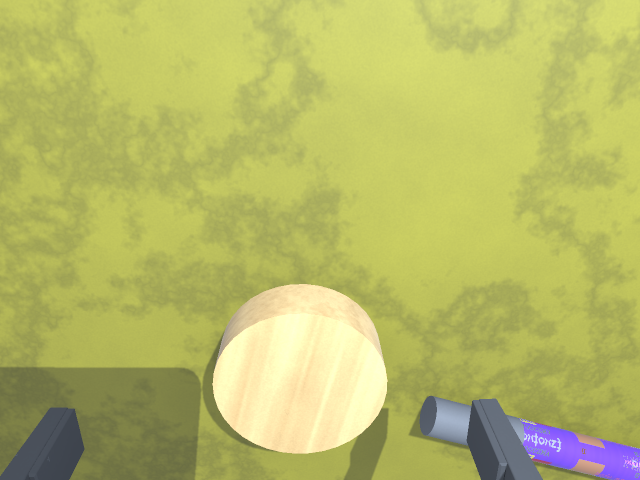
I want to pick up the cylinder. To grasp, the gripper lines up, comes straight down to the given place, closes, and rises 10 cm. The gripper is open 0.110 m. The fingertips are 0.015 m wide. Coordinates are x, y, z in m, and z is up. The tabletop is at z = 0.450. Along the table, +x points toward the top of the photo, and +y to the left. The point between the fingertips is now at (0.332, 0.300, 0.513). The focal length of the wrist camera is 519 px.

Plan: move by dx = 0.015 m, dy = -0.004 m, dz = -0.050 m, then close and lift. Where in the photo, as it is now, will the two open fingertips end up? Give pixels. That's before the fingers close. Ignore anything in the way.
(140, 292) and (446, 288)

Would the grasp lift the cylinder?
No.

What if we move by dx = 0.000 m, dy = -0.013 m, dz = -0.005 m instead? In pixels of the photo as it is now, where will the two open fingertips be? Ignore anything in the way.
(132, 414) and (507, 406)

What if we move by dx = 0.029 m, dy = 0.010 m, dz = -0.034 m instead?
(73, 279) and (418, 274)

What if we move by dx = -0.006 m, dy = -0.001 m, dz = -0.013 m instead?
(103, 413) and (458, 406)
